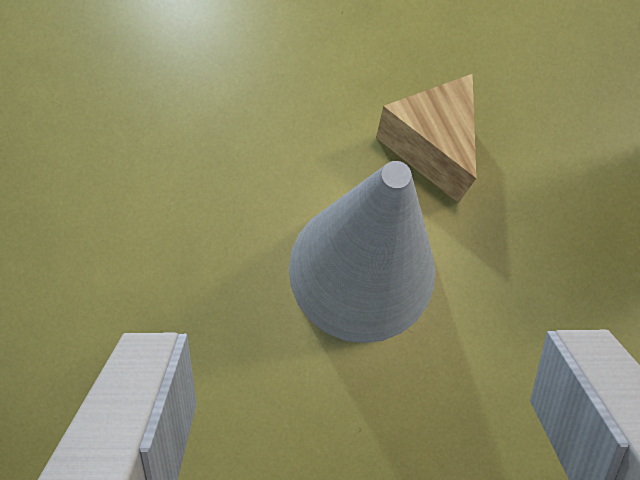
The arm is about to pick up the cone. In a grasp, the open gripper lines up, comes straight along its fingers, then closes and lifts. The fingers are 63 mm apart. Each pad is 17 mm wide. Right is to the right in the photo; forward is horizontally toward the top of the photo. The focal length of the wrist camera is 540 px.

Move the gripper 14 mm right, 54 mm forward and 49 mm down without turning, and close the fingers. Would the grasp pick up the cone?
Yes.
